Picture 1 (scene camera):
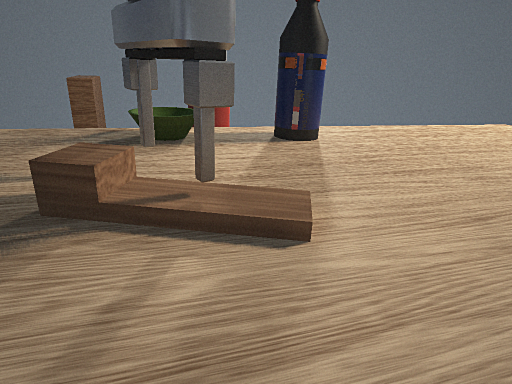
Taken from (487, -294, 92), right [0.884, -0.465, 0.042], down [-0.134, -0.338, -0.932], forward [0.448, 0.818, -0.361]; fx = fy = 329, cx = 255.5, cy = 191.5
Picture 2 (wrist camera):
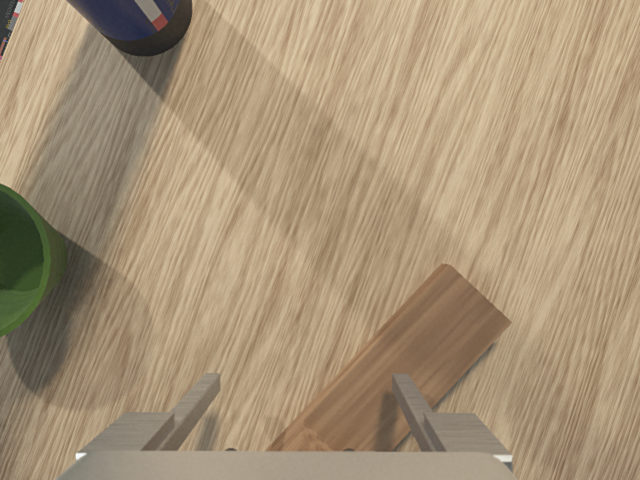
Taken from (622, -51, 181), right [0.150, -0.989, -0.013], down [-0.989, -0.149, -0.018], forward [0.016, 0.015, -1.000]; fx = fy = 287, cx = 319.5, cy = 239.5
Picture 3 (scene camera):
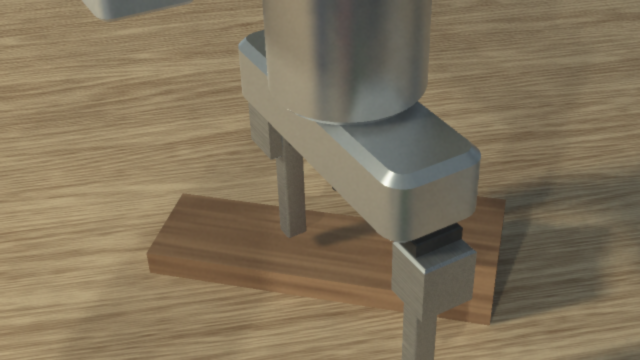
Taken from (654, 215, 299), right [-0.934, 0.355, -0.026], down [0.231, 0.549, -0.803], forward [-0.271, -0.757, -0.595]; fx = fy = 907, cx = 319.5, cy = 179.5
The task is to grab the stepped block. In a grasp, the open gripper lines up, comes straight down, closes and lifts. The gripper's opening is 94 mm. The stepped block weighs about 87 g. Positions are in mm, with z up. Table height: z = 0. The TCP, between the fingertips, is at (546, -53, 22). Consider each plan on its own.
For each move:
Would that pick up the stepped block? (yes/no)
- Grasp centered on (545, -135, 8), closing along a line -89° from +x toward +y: no
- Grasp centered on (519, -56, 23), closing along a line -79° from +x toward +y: no
